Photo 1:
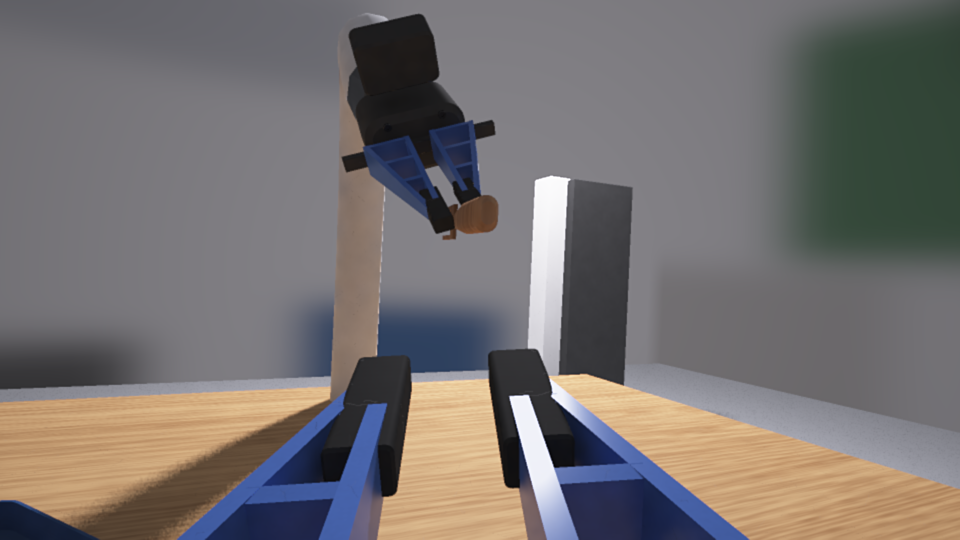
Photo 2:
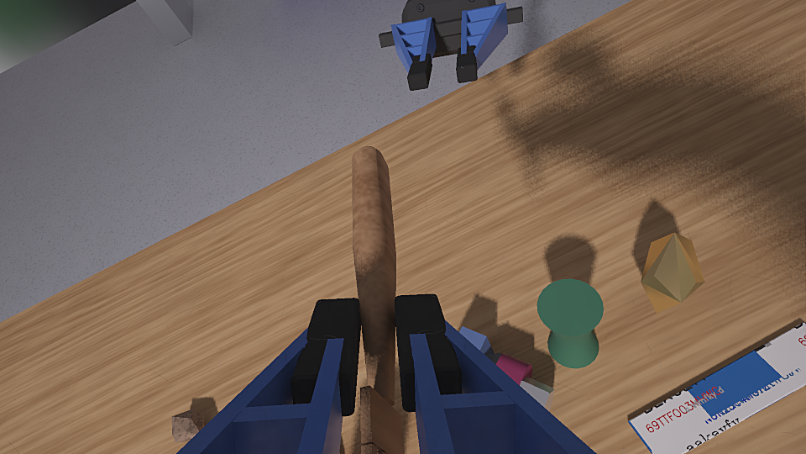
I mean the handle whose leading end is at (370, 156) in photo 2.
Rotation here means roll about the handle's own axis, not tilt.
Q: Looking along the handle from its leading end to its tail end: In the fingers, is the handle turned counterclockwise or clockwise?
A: Clockwise
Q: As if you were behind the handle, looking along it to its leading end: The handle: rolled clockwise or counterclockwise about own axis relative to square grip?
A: Counterclockwise
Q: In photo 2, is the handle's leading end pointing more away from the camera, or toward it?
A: Away
